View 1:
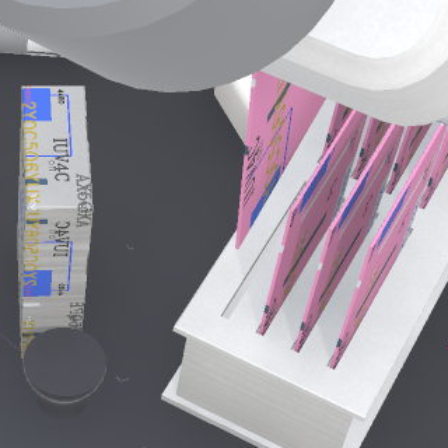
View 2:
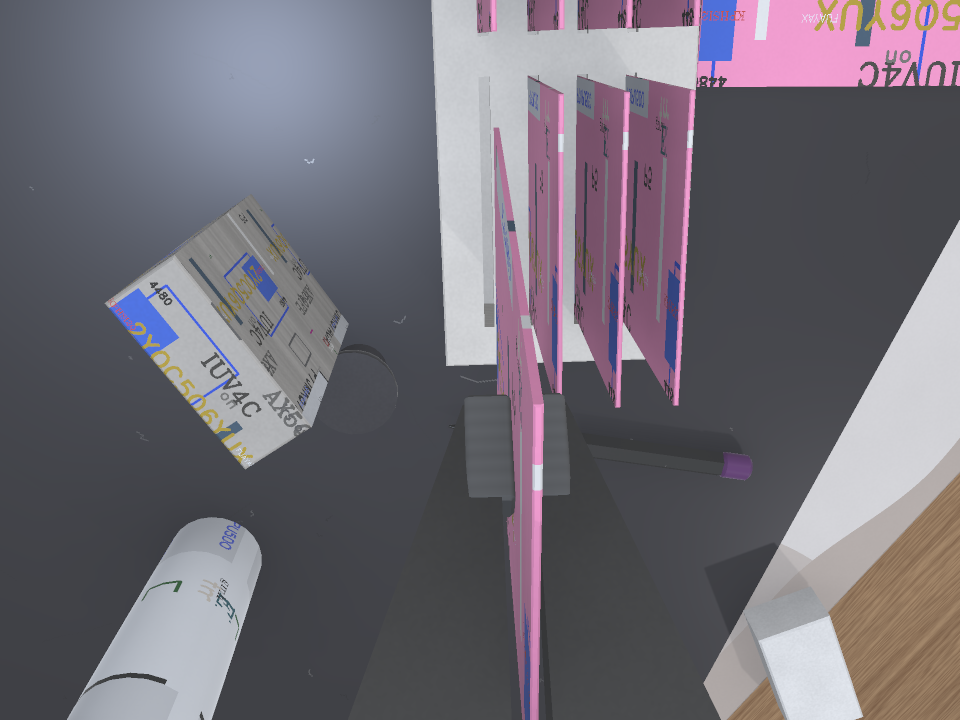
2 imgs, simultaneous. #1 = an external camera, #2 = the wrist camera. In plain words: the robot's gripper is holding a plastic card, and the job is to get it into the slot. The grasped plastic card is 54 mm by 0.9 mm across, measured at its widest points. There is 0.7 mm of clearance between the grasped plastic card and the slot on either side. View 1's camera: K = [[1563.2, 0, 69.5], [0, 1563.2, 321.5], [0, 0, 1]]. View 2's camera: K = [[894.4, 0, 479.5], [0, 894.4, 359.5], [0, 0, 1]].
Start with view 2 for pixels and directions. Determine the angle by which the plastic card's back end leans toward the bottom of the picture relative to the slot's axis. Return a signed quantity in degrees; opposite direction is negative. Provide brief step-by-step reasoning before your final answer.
Leading end at (498, 274)
50 mm back along its center line: (514, 429)
If it were straight, that would be at (516, 371)
The difference has a component of 60.1 px toward the bottom of the picture
At about 7.02 px/mm, that's 60.1 / 7.02 = 8.6 mm
Its back end leans asin(8.6 / 50) = 10° that way, so its leading end points toward the top of the picture
Final answer: 10

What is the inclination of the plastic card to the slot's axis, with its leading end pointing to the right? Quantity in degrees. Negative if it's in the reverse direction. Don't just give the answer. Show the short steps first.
Leading end at (498, 274)
50 mm back along its center line: (514, 429)
If it were straight, that would be at (516, 371)
The difference has a component of 1.5 px to the left
At about 7.58 px/mm, that's 1.5 / 7.58 = 0.2 mm
Its back end leans asin(0.2 / 50) = 0° that way
Final answer: 0

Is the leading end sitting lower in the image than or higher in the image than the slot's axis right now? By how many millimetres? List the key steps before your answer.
Leading end at (498, 274), slot at (486, 207)
Gap along the axis ≈ 39.5 mm
Pushed straight in, it lands at (489, 230)
Its miss has a component of 22.8 px toward the bottom of the picture
Scale that way ≈ 4.46 px/mm
Offset = 22.8 / 4.46 = 5.1 mm
Final answer: Lower, 5.1 mm

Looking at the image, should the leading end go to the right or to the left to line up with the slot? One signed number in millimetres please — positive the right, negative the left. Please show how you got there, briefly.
Leading end at (498, 274), slot at (486, 207)
Gap along the axis ≈ 39.5 mm
Pushed straight in, it lands at (489, 230)
Its miss has a component of 2.6 px to the right
Scale that way ≈ 4.49 px/mm
Offset = 2.6 / 4.49 = 0.6 mm
Final answer: -0.6

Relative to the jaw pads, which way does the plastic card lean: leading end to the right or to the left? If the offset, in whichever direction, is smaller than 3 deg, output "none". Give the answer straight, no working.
none

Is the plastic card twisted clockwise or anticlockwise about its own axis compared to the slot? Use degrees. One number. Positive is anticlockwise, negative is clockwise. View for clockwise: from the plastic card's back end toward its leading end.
0

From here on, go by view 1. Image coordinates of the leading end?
(284, 167)

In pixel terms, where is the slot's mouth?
(268, 247)

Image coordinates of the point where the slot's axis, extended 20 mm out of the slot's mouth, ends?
(279, 202)

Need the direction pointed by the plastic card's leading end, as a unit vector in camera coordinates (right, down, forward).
[0.05, 0.45, 0.89]

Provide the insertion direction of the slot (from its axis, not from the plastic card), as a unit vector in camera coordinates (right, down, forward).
[-0.05, 0.57, 0.82]

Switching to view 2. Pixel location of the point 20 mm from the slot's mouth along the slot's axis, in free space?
(490, 225)

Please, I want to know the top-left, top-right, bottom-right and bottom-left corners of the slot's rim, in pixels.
(478, 77), (489, 76), (494, 326), (484, 326)

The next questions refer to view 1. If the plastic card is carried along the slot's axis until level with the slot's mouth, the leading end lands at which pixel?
(261, 261)
